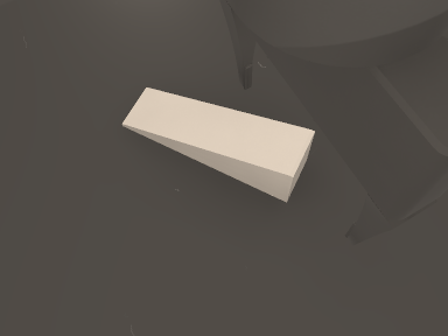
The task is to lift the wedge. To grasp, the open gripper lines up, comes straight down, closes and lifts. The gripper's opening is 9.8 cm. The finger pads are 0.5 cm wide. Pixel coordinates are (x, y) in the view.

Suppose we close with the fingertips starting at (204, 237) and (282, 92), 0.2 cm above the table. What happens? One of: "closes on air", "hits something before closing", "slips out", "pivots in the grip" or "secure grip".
secure grip
